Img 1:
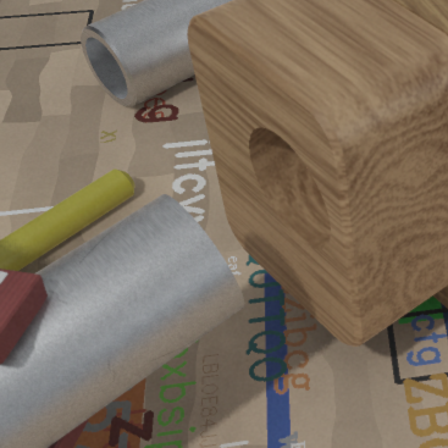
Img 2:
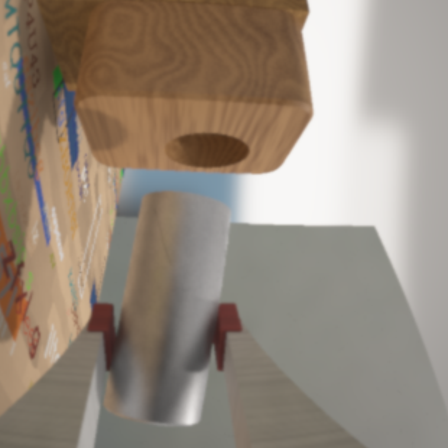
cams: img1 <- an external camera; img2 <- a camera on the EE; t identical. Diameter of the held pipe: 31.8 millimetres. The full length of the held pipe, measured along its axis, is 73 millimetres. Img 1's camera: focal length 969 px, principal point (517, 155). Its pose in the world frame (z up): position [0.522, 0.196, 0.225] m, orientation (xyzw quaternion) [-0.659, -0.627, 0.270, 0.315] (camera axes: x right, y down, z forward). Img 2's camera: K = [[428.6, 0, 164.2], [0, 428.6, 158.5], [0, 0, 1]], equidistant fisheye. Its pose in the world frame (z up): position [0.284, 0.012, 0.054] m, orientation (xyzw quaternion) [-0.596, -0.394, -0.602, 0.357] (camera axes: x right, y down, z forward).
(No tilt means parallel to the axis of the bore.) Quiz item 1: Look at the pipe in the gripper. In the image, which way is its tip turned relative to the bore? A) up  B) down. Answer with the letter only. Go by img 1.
A
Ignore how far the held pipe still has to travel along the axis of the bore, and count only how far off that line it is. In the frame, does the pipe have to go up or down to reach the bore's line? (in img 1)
It has to go up in the frame.
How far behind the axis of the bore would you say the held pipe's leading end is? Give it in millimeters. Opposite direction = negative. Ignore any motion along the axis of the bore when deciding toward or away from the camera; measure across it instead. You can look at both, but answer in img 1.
7.0
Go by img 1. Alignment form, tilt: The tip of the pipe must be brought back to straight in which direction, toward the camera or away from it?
The tip must be brought back 5° away from the camera.
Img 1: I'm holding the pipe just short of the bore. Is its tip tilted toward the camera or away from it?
Toward the camera.
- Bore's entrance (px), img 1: (288, 189)
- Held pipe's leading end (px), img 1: (202, 251)
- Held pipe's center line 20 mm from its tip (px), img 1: (124, 303)
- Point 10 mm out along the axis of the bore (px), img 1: (252, 209)
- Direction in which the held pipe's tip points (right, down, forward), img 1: [0.71, -0.53, 0.48]
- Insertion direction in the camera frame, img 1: [0.71, -0.44, 0.55]
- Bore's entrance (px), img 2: (207, 151)
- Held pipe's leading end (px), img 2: (186, 206)
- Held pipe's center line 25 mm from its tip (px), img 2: (175, 276)
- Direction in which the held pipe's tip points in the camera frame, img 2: [0.17, -0.91, 0.39]
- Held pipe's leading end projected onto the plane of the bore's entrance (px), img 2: (188, 148)
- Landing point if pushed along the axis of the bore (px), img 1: (285, 205)
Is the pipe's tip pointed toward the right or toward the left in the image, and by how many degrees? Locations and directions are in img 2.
Toward the right, 7°
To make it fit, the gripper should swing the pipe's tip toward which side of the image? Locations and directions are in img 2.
Left
